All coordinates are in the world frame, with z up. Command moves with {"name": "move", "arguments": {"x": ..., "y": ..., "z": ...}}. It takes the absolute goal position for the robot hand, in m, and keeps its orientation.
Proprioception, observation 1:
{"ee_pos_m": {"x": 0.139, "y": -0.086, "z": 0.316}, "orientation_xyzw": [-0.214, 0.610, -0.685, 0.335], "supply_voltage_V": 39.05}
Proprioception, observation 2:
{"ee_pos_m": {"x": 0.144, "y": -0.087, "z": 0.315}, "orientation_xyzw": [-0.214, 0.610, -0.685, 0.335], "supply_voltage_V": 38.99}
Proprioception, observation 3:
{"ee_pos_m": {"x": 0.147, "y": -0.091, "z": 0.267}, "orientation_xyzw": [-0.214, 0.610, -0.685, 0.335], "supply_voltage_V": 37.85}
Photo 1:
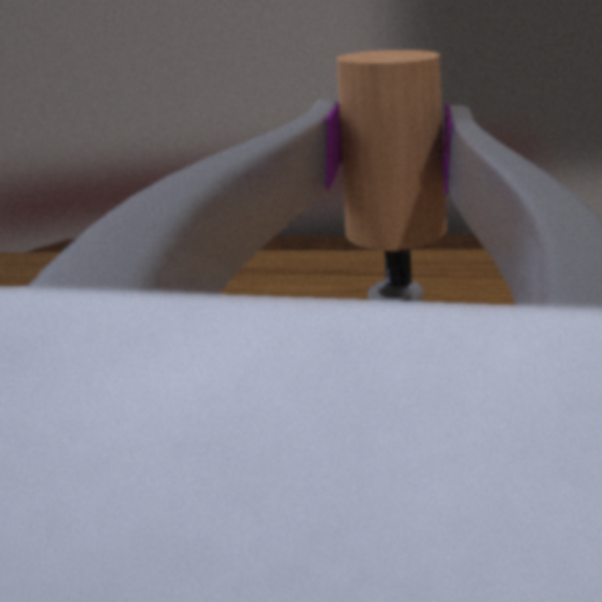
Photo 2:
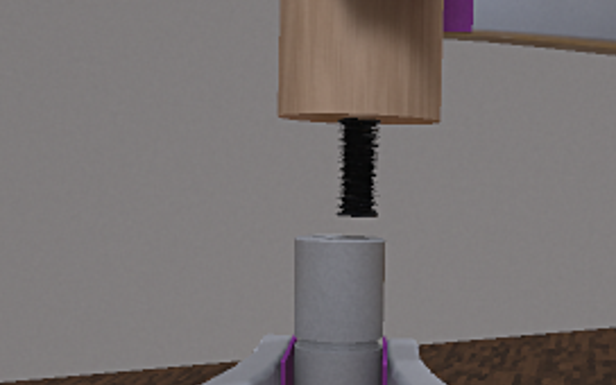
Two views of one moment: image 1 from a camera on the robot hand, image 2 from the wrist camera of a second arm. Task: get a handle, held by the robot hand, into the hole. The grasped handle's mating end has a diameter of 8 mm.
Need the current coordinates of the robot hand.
{"x": 0.147, "y": -0.091, "z": 0.267}

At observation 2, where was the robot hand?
{"x": 0.144, "y": -0.087, "z": 0.315}
